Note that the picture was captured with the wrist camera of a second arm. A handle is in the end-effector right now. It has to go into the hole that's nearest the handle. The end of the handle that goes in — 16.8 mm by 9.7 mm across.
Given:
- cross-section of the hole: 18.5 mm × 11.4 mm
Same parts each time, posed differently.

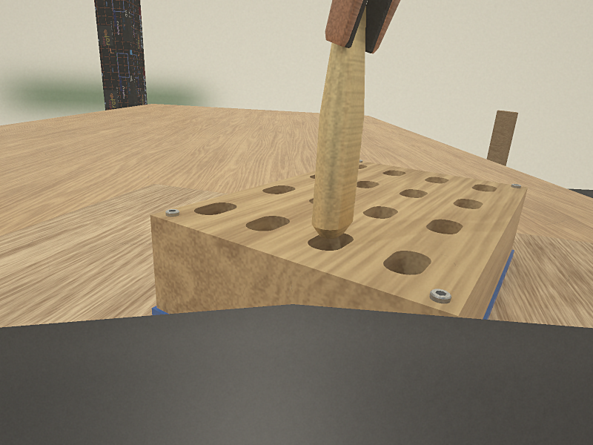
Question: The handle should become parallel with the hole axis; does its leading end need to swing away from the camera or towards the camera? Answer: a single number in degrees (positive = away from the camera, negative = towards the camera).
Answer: 0

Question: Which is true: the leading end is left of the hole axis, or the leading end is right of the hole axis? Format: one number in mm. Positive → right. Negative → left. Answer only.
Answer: 0.0

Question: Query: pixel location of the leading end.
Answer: [331, 233]

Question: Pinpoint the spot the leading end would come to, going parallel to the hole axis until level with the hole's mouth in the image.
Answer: [331, 240]

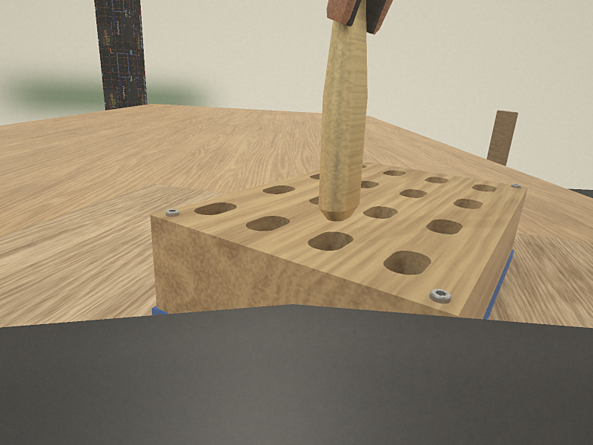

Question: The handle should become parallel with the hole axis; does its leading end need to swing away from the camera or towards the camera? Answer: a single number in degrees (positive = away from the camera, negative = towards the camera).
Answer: 0

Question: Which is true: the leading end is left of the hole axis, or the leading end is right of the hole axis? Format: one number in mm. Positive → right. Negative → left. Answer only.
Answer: +1.8

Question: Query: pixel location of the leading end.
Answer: [338, 217]

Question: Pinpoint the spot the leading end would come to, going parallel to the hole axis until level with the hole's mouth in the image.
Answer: [336, 239]
